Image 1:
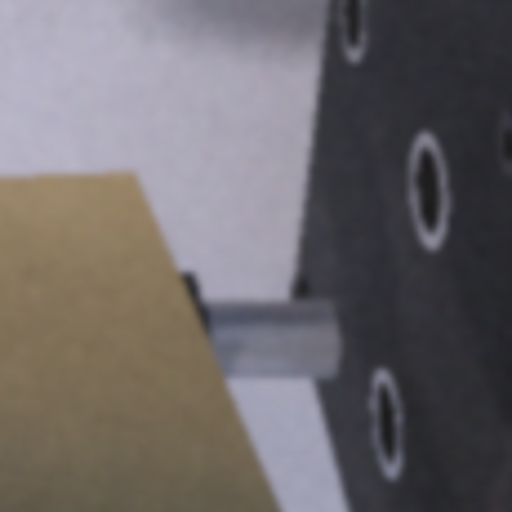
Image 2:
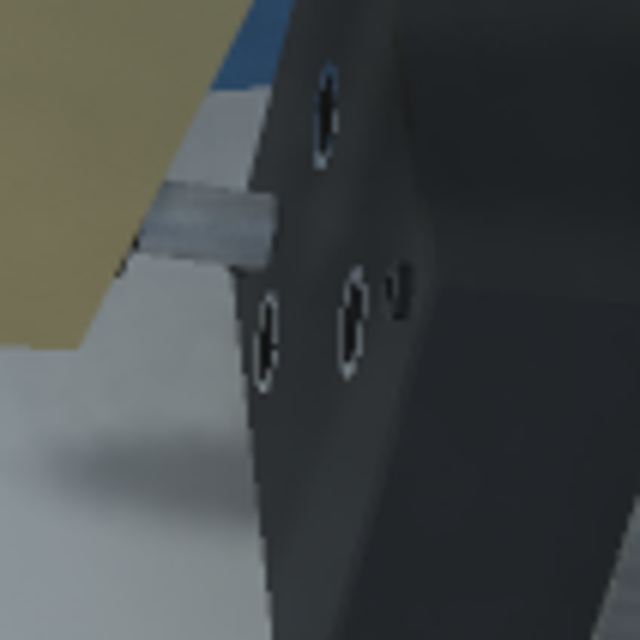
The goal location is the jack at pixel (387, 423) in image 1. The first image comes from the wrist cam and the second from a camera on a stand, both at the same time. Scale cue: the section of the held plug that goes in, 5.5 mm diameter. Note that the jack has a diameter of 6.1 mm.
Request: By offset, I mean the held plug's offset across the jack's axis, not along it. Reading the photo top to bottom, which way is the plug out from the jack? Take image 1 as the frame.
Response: Toward the top
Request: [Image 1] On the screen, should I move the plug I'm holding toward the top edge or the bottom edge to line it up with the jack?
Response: bottom
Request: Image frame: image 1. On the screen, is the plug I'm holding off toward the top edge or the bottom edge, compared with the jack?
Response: top
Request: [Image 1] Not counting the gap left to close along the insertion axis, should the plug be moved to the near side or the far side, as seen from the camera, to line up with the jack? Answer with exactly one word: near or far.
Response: far
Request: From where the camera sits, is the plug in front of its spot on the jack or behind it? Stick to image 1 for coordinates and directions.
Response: in front
